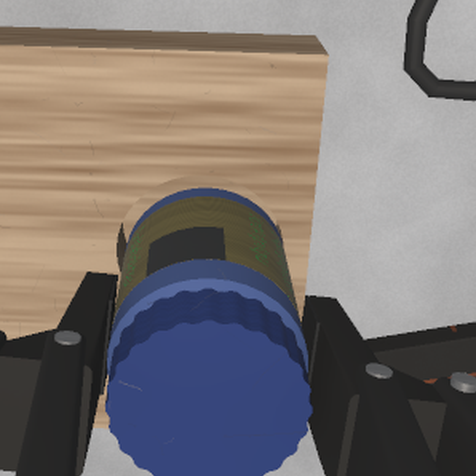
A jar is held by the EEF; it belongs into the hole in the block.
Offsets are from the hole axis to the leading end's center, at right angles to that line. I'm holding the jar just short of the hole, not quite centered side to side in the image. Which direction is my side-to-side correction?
Leftward.
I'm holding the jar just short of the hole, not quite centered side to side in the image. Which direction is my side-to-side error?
Rightward.
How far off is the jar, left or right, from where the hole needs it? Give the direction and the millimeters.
1.3 mm right
